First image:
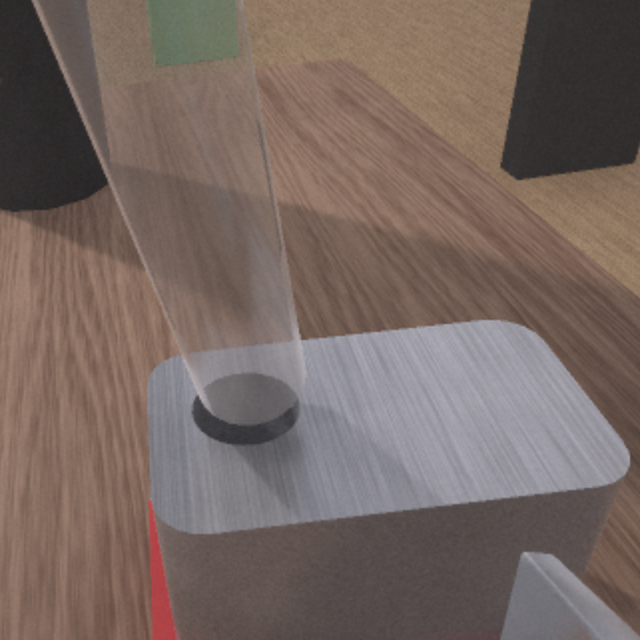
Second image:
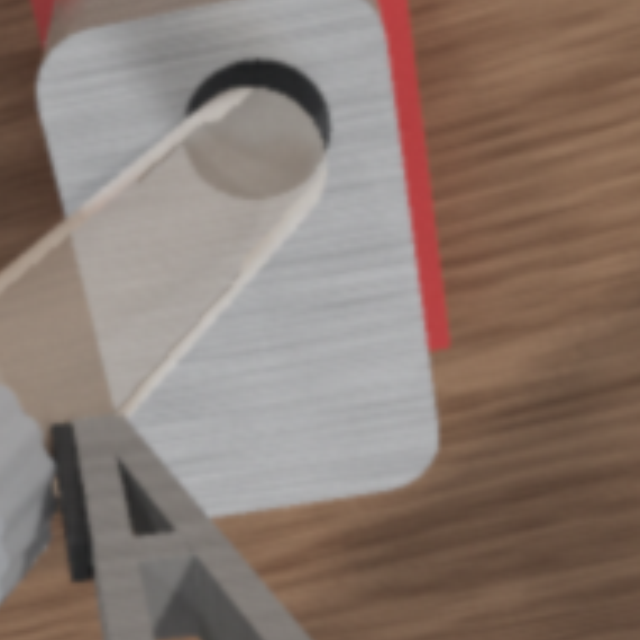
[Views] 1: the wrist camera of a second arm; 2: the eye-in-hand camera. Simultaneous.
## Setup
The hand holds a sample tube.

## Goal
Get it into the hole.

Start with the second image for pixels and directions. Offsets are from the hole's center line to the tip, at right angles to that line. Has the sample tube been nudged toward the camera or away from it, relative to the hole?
Away from it
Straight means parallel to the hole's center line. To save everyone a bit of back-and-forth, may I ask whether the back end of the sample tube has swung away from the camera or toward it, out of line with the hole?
Toward
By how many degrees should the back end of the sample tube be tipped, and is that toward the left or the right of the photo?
18°, toward the right.
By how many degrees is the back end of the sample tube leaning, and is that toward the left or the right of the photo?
18°, toward the left.
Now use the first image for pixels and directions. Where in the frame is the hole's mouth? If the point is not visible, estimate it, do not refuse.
(245, 407)
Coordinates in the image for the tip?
(251, 379)
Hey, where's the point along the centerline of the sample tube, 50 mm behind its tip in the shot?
(190, 171)
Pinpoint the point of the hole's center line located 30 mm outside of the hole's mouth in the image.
(238, 269)
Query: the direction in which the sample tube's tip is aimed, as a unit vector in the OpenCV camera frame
[0.19, 0.54, 0.82]
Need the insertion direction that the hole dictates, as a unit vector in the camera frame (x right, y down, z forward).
[0.06, 0.78, 0.62]
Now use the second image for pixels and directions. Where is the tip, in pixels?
(256, 159)
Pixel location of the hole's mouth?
(256, 130)
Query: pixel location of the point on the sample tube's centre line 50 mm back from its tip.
(125, 286)
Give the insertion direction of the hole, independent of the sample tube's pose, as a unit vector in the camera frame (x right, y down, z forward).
[0.05, -0.58, 0.81]
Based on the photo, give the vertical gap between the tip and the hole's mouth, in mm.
6.8 mm
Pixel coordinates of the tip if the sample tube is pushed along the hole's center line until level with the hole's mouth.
(255, 139)
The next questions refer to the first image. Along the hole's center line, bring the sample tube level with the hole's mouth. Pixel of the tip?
(252, 407)
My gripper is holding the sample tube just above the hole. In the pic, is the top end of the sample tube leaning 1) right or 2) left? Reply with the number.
2
